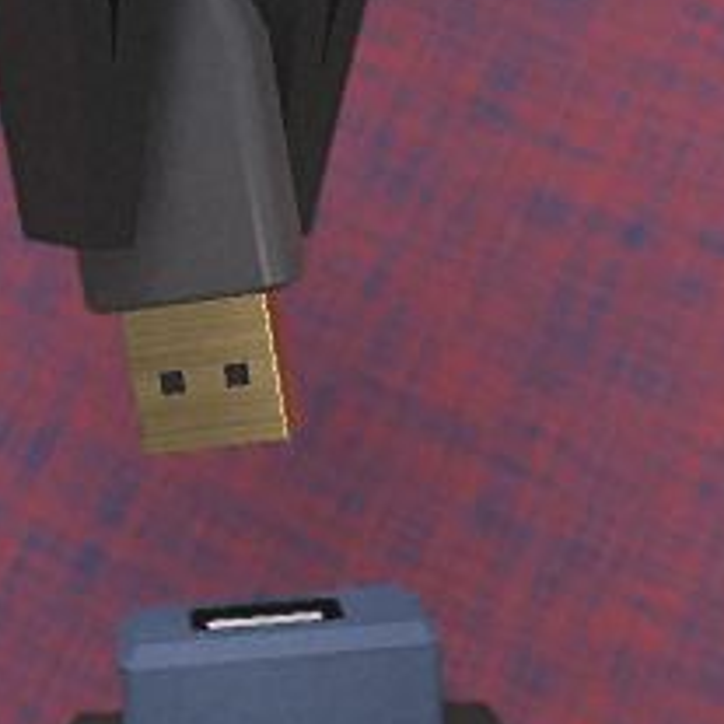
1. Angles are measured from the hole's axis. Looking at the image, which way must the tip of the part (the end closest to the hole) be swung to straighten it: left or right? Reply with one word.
left
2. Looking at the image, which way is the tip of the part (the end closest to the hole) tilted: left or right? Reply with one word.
right
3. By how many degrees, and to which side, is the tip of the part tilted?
7° to the right
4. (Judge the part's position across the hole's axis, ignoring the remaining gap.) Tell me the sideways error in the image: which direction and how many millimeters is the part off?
Left, 2.7 mm
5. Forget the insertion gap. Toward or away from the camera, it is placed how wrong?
Too much toward the camera
